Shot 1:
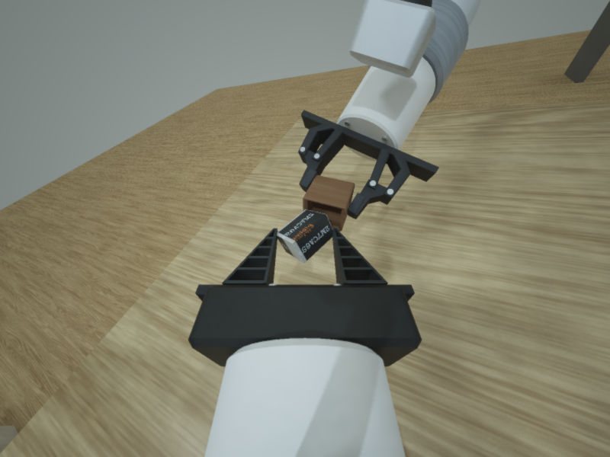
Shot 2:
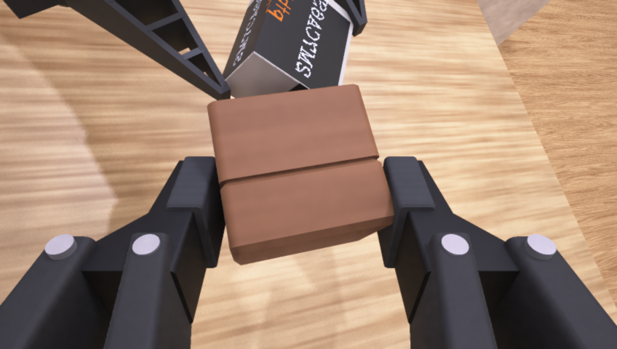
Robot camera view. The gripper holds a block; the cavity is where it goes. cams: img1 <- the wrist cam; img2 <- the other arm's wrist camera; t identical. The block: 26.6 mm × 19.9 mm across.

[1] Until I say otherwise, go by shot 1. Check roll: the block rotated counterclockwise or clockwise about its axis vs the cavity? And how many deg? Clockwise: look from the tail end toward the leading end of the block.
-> 30° counterclockwise
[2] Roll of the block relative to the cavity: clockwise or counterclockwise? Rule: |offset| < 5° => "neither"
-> Counterclockwise
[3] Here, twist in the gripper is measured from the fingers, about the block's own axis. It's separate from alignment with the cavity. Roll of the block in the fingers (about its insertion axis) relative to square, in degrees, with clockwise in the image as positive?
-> -35°
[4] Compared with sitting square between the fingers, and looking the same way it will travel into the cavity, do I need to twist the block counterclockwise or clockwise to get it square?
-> clockwise
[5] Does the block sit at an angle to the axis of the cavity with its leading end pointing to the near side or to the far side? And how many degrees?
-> 12° to the near side
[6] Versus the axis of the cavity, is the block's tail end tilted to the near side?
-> No
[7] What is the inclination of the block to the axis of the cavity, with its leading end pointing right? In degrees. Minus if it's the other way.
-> 22
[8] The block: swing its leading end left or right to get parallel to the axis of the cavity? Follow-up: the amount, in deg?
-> 22° left
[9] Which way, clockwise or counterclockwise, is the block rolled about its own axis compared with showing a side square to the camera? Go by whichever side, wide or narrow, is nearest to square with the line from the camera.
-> Clockwise
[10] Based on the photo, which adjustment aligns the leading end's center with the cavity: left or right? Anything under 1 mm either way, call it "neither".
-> neither
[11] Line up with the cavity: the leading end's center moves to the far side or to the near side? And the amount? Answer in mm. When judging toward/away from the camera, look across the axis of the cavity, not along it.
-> 0.4 mm to the near side
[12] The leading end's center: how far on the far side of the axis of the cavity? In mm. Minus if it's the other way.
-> 0.4
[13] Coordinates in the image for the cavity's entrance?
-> (322, 215)
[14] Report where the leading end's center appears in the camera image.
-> (320, 221)
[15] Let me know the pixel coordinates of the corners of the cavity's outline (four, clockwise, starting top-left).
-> (306, 201), (341, 210), (338, 228), (306, 219)
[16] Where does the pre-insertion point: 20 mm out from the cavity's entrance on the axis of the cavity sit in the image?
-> (314, 233)
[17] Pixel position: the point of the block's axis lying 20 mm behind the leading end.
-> (302, 236)
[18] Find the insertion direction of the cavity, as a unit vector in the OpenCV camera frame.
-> [0.36, -0.73, 0.59]
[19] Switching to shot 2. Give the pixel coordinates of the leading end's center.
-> (276, 98)
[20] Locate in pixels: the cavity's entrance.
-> (280, 120)
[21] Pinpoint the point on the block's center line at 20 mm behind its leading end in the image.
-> (291, 44)
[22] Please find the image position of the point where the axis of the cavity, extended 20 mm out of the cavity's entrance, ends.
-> (266, 55)
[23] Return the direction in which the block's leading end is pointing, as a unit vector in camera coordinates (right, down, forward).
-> [-0.20, 0.88, -0.43]
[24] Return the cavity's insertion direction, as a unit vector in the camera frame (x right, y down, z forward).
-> [0.21, 0.94, -0.28]
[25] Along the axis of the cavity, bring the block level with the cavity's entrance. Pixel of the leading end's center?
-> (281, 120)
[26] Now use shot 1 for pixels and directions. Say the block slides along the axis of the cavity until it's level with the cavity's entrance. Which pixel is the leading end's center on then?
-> (322, 215)
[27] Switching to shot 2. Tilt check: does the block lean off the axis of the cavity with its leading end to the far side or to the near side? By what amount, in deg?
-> 11° to the near side
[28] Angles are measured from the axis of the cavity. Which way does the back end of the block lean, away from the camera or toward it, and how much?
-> Away from the camera, 11 degrees.
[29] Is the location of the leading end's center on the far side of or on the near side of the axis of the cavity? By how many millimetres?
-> 0.4 mm to the far side
